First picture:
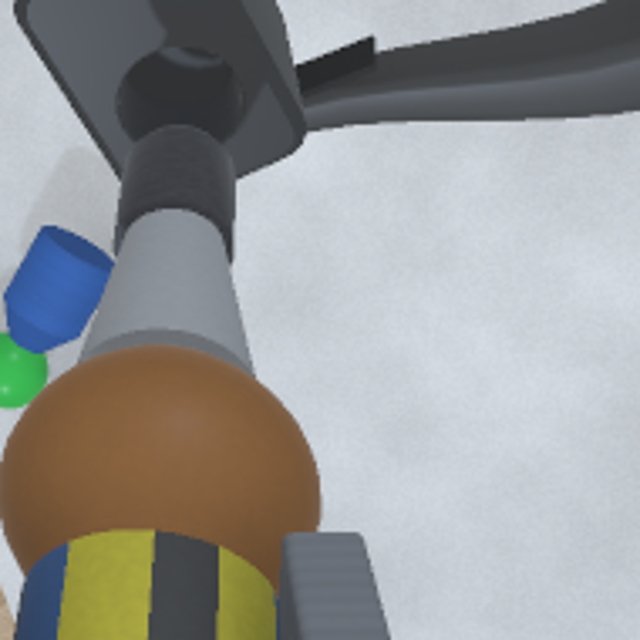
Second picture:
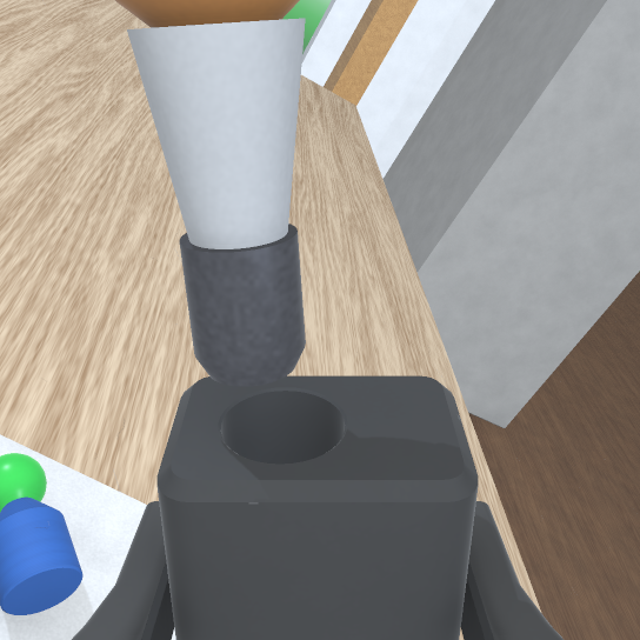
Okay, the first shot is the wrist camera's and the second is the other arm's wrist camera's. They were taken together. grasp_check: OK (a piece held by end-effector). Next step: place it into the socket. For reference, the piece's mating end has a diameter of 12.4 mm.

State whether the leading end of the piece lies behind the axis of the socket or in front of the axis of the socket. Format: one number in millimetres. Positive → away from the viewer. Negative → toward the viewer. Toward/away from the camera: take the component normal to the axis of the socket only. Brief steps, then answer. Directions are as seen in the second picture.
The second picture: tip at (252, 365), socket at (283, 422)
The first picture: tip at (179, 161), socket at (180, 104)
Let g be the gap along the axis, d the offset away from the second picture's camera, and s the offset to the right in the second picture
s ≈ -3.2 mm
In the second picture it looks 6.4 mm out along the axis: 0.81 g + 0.58 d + 0.01 s = 6.4
In the first picture it looks -0.3 mm across the axis (right is positive): -0.86 d - 0.52 s = -0.3
Solving: g = 6.3 mm, d = 2.3 mm
Answer: 2.3

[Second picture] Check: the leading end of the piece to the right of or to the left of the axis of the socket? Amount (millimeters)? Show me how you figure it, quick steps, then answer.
Tip at (252, 365), socket at (283, 422)
Gap along the axis ≈ 6.3 mm
Pushed straight in, it lands at (254, 412)
Its miss has a component of 28.2 px to the left
Scale that way ≈ 8.73 px/mm
Offset = 28.2 / 8.73 = 3.2 mm
Answer: left, 3.2 mm

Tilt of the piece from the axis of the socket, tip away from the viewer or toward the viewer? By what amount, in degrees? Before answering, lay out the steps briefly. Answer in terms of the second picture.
If it were straight, the piece would be seen about 59° from end-on
It's seen about 64° from end-on
Its rear end leans 64 - 59 = 5° away from the viewer, so its tip points toward the viewer
Answer: toward, 5 degrees

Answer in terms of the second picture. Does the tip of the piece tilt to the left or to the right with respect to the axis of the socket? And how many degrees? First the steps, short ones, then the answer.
Tip at (252, 365)
30 mm back along its center line: (223, 88)
If it were straight, that would be at (239, 92)
The difference has a component of 16.7 px to the left
At about 10.49 px/mm, that's 16.7 / 10.49 = 1.6 mm
Its rear end leans asin(1.6 / 30) = 3° that way, so its tip points to the right
Answer: right, 3 degrees

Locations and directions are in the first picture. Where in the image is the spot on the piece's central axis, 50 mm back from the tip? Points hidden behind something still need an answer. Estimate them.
(155, 528)

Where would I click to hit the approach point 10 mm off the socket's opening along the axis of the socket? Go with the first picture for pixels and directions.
(181, 147)

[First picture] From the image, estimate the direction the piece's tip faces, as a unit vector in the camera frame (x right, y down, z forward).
[0.11, -0.61, 0.79]

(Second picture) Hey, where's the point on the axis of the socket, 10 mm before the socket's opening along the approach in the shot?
(281, 346)

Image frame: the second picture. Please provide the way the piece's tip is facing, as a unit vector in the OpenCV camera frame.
[0.06, 0.93, 0.36]

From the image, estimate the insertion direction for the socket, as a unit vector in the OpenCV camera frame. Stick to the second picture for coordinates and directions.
[0.00, 0.90, 0.44]

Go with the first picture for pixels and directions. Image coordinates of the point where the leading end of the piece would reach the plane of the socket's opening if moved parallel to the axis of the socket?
(178, 134)
